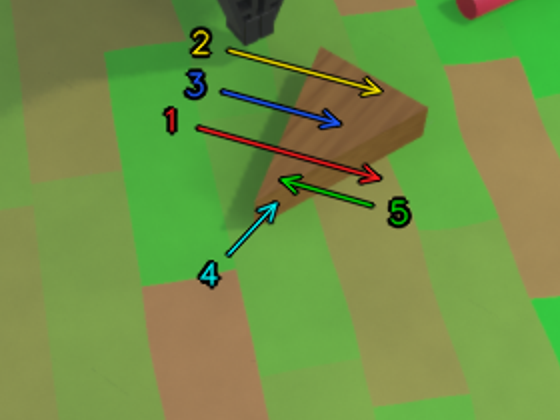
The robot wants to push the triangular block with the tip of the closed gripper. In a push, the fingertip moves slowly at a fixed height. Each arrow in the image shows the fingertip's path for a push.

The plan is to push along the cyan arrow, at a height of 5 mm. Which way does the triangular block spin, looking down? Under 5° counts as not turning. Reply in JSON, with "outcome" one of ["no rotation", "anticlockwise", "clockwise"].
{"outcome": "no rotation"}
